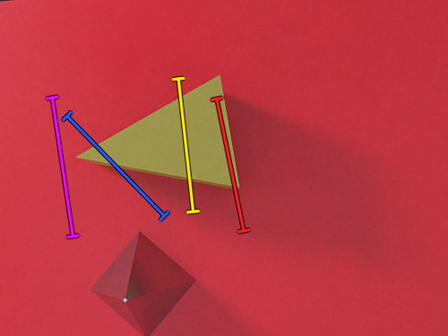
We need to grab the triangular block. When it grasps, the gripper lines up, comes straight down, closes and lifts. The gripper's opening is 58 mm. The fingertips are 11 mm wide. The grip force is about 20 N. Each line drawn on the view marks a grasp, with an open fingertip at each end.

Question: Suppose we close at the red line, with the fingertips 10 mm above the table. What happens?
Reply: A finger hits the triangular block on the way in.
